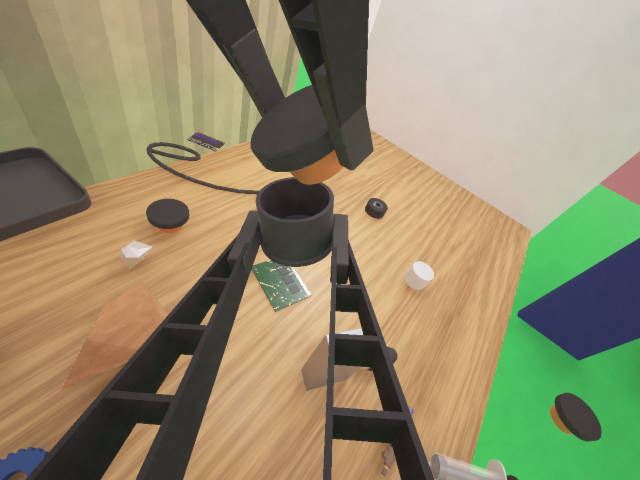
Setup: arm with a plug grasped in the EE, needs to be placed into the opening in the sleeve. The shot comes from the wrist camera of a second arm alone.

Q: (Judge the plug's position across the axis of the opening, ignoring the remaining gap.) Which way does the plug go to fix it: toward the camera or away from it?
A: Toward the camera, 9.6 mm.
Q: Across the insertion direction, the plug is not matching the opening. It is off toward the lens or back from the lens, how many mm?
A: Back from the lens, 9.6 mm.
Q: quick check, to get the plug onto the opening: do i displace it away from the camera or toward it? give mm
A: toward the camera, 9.6 mm
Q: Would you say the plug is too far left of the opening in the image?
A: No
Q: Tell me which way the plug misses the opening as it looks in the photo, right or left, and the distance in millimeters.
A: Right, 13.0 millimeters
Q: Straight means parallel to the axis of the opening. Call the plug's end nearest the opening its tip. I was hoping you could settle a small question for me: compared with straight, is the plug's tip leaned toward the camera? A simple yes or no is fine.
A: No
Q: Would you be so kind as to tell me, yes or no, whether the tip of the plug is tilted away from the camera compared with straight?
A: Yes
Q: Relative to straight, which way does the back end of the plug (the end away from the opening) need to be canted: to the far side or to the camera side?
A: Far side
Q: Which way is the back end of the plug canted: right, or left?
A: It's canted left.
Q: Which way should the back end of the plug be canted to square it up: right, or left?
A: It should be canted right.
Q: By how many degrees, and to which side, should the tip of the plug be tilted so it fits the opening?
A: 26° to the left
